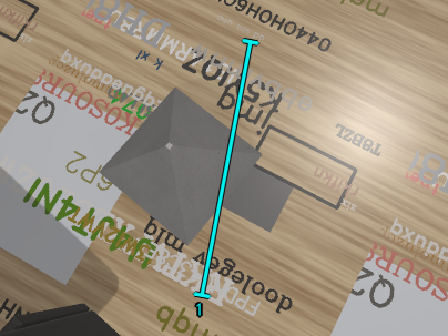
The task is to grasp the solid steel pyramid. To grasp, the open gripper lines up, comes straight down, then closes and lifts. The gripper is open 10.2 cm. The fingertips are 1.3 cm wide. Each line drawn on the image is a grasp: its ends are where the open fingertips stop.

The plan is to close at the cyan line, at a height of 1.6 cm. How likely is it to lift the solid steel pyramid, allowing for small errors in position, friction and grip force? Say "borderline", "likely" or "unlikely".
unlikely
